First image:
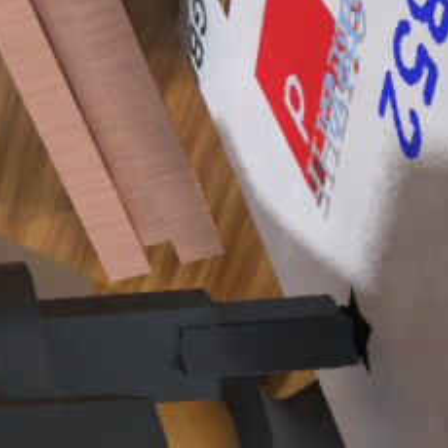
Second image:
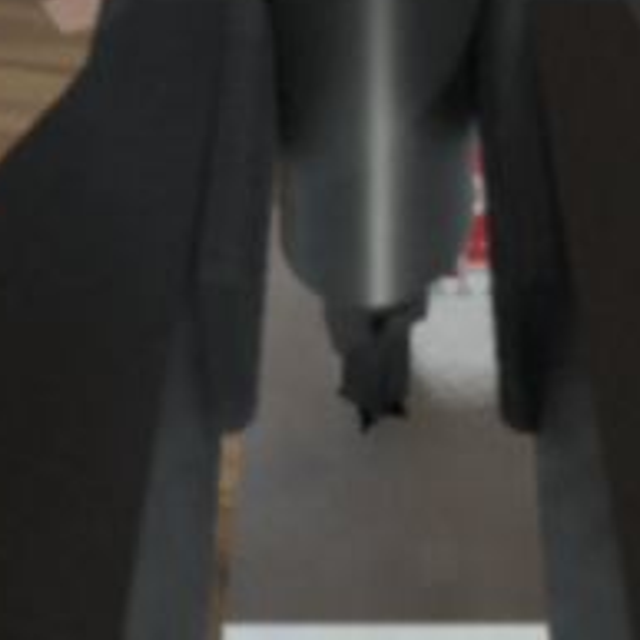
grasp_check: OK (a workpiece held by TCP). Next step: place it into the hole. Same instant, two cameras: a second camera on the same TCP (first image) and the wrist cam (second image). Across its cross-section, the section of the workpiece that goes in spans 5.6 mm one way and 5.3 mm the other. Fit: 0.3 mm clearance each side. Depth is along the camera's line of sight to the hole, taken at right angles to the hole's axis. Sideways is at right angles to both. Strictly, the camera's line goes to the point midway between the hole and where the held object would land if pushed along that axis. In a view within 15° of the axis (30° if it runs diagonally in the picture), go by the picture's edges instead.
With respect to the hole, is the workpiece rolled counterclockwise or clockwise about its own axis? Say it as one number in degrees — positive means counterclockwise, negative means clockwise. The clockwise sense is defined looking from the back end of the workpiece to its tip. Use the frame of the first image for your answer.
20
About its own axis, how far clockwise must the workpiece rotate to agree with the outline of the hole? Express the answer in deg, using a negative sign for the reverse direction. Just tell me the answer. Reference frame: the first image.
20
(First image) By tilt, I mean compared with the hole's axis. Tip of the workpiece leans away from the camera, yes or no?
Yes
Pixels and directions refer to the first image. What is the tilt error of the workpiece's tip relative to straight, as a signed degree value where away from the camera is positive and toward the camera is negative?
+4°
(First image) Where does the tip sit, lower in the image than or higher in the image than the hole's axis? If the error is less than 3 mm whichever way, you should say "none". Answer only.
none
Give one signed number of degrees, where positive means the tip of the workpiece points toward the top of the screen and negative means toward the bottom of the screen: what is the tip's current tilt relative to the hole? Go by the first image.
4
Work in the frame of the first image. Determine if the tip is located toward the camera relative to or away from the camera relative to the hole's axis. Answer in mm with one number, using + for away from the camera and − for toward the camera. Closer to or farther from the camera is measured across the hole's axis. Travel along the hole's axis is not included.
0
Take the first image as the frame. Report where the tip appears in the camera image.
(342, 333)
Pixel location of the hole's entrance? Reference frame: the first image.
(356, 330)
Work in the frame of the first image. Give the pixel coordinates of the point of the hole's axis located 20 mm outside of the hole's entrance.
(99, 328)
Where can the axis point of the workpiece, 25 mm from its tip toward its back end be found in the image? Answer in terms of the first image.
(28, 355)
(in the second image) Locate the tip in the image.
(375, 386)
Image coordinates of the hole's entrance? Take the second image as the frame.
(376, 391)
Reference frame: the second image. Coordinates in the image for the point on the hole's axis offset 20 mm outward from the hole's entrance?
(376, 231)
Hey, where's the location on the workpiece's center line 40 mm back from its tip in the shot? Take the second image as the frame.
(378, 82)
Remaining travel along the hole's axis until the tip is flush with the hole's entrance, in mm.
1 mm
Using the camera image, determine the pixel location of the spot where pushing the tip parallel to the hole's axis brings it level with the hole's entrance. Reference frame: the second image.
(375, 394)
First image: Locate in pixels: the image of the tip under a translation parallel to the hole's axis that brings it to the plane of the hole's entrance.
(357, 333)
